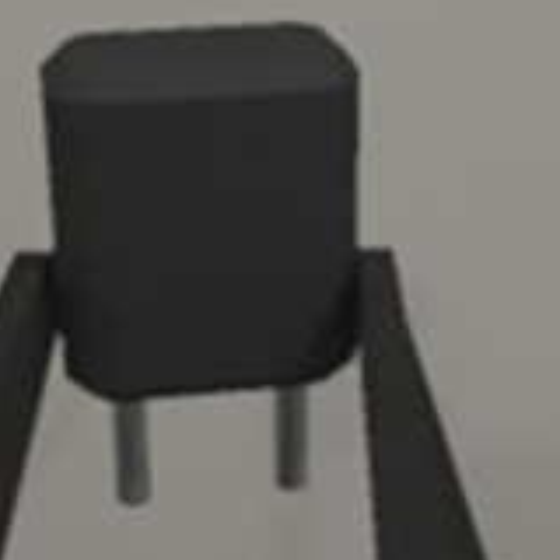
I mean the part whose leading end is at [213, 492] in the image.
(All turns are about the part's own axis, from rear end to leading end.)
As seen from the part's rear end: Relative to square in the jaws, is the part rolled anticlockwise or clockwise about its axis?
Anticlockwise
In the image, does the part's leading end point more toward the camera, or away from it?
Away
